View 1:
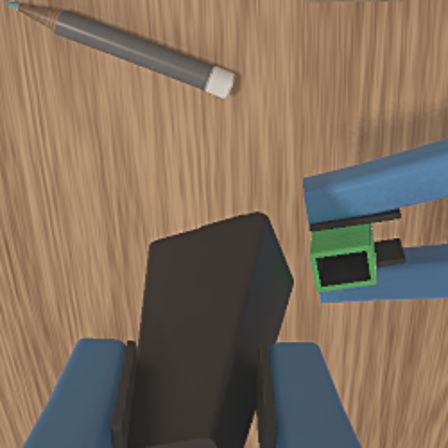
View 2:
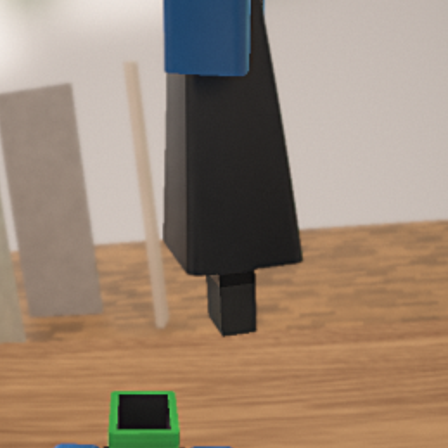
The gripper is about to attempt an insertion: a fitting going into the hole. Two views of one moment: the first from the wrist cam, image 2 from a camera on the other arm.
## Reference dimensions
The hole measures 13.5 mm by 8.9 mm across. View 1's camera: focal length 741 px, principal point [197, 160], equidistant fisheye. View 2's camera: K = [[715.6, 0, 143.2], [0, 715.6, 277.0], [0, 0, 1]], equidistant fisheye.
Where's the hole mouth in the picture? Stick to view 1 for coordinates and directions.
[343, 269]
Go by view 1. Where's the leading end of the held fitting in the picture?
[228, 231]
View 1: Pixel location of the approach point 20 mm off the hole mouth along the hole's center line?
[342, 309]
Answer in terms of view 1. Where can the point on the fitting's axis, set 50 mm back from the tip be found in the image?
[202, 361]
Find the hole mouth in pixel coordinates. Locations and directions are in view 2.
[143, 411]
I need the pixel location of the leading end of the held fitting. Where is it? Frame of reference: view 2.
[232, 324]
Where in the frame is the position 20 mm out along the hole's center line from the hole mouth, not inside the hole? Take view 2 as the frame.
[143, 301]
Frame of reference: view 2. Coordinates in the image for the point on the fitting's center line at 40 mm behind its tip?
[221, 128]
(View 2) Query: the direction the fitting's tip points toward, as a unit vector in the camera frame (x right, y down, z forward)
[0.08, 0.95, 0.31]
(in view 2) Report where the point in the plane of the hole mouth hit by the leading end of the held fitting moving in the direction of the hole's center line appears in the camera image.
[230, 353]
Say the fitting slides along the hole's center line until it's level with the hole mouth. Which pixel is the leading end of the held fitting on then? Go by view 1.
[231, 220]
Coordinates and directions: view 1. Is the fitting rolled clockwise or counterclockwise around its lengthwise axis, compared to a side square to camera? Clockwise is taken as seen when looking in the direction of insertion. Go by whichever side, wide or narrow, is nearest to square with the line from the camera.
counterclockwise
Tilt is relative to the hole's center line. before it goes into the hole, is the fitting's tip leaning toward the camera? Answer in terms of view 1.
yes
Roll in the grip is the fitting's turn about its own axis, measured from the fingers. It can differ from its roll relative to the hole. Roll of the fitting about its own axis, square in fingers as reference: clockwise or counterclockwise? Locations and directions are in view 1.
counterclockwise
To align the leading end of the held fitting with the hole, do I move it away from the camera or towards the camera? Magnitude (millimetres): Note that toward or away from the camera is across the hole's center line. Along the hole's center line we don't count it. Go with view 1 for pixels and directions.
away, 9 mm
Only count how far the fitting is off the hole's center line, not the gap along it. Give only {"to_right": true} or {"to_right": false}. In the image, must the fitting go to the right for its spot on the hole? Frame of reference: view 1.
{"to_right": true}
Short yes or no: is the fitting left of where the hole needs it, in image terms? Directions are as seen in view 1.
Yes
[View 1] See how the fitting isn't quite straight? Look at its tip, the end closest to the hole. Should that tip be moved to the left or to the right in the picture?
Right
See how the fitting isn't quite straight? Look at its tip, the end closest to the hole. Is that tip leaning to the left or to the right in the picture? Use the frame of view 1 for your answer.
Left
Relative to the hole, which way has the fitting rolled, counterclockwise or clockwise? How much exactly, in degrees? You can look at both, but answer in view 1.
counterclockwise, 7.9°
